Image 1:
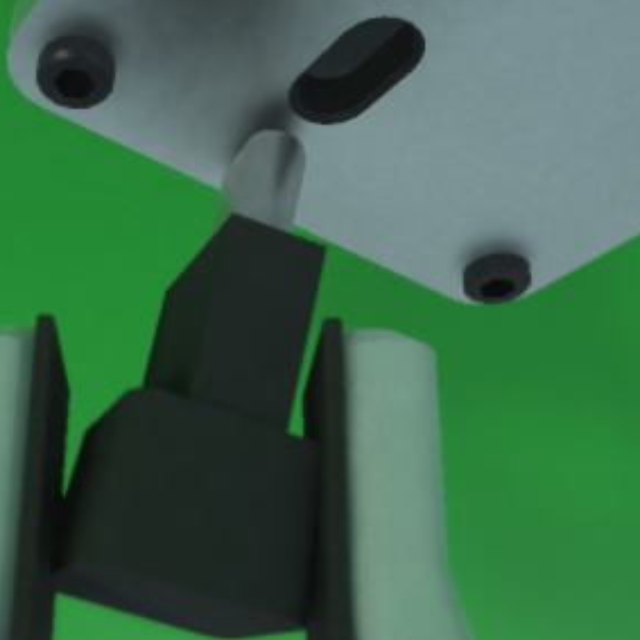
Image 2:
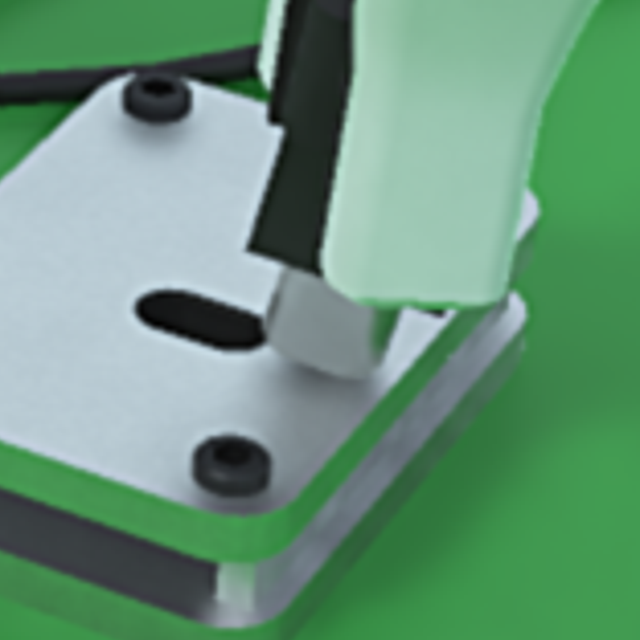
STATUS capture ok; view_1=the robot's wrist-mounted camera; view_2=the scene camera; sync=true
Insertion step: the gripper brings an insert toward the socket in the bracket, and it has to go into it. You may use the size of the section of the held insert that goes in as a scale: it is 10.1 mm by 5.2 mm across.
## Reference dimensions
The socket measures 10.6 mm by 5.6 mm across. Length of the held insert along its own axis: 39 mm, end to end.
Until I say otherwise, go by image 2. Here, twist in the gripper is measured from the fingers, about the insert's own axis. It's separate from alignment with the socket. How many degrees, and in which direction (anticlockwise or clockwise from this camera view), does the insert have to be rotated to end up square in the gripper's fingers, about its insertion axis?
19°, anticlockwise
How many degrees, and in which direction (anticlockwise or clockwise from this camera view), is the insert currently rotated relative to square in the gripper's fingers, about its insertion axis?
19°, clockwise
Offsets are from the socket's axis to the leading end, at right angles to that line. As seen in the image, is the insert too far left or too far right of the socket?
Too far right
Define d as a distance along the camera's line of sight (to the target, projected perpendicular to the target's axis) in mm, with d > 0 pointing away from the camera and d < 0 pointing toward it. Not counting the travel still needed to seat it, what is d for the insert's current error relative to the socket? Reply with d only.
-4.2
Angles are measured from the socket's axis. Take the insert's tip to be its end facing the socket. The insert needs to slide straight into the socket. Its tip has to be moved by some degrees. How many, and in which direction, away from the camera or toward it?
9 degrees, toward the camera.
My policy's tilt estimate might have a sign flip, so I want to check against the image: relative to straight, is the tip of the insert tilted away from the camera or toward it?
The tip is tilted away from the camera.
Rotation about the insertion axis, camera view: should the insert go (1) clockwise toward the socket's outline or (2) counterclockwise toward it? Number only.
1
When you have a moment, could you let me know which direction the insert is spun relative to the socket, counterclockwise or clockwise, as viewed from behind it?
Counterclockwise
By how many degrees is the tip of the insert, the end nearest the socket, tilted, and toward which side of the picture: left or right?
10° to the left
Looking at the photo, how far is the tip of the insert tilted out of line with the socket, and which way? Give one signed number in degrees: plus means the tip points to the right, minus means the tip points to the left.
-10°
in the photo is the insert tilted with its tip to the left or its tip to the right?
left
